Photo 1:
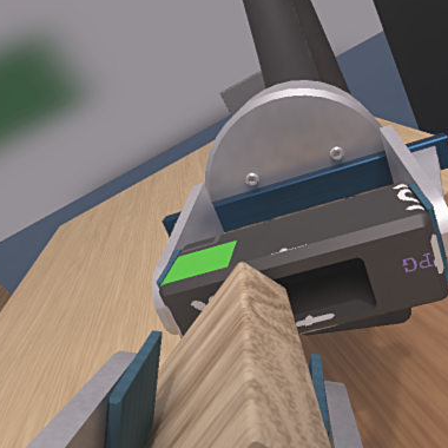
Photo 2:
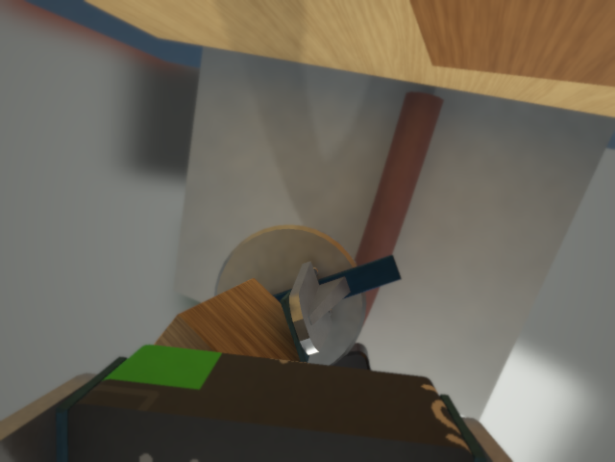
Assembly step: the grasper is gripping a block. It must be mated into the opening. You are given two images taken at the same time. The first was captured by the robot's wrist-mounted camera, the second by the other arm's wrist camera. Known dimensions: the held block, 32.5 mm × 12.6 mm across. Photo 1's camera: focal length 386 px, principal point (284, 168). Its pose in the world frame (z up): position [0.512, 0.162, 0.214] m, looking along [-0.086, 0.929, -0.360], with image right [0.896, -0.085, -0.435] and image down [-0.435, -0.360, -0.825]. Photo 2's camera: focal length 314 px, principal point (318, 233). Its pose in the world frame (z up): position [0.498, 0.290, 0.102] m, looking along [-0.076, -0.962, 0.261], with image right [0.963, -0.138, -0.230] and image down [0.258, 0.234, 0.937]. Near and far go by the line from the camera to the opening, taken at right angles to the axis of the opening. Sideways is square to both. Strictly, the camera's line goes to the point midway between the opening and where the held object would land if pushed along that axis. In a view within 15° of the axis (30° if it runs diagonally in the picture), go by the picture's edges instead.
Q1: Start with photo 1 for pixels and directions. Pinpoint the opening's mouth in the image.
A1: (297, 301)
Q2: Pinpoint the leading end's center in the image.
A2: (220, 332)
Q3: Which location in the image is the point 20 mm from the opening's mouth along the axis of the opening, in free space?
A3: (295, 373)
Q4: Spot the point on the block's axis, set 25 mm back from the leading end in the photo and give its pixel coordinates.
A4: (216, 429)
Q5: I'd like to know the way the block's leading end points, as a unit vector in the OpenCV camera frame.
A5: [-0.14, -0.18, 0.97]
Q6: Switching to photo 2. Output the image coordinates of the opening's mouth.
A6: (278, 397)
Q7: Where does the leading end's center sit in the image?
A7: (209, 377)
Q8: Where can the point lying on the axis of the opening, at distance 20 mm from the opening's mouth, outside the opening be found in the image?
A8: (288, 351)
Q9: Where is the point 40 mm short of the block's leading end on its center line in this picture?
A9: (271, 321)
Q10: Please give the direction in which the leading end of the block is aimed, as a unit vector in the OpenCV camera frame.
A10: [-0.23, 0.07, -0.97]
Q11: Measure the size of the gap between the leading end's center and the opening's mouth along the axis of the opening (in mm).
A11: 5.1 mm
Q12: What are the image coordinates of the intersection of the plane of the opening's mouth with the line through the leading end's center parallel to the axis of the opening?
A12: (201, 390)
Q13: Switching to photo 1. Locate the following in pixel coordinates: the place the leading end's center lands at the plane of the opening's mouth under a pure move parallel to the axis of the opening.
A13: (224, 317)
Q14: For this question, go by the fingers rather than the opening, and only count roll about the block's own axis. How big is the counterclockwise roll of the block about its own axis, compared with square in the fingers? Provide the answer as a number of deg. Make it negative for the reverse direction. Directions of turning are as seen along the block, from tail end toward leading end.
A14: -29
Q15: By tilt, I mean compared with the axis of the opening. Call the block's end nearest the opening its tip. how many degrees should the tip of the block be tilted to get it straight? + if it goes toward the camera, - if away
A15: +8°
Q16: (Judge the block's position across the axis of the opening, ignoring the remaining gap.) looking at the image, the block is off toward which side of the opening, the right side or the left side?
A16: the left side
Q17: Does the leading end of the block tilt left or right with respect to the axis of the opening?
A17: left
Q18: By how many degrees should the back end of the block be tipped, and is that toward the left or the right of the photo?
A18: 9°, toward the left.
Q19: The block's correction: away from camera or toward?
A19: Toward the camera.
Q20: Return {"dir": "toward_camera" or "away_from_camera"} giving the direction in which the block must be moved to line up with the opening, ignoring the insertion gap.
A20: {"dir": "toward_camera"}
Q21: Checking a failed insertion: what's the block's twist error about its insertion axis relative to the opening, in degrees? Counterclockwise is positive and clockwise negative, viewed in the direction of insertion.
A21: 34°
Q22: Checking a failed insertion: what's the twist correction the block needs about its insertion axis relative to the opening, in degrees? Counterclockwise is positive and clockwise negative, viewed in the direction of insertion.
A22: -34°
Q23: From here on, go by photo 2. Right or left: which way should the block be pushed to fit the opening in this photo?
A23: It should be pushed to the right.
